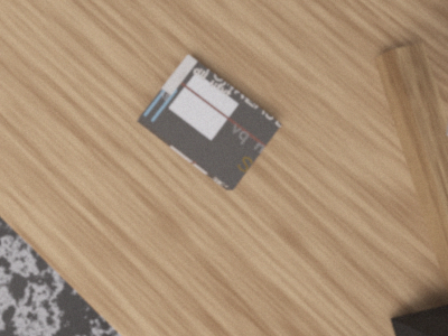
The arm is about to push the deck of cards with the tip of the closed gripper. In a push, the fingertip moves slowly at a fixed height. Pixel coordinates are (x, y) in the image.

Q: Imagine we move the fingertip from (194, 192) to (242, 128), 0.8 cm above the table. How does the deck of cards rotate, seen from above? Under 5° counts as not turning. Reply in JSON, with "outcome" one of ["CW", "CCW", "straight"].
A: {"outcome": "CCW"}
